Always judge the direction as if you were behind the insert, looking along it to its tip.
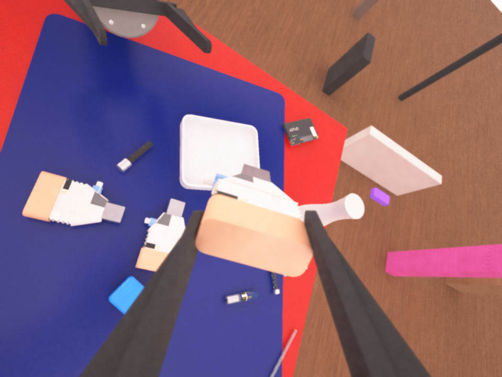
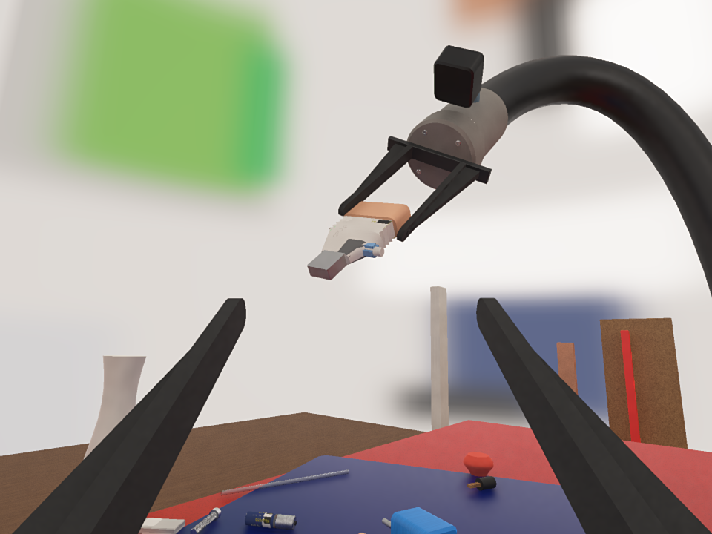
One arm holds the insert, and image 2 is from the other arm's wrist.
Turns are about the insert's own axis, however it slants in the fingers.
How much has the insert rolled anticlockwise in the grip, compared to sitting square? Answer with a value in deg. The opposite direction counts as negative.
-19

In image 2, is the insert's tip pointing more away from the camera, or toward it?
toward
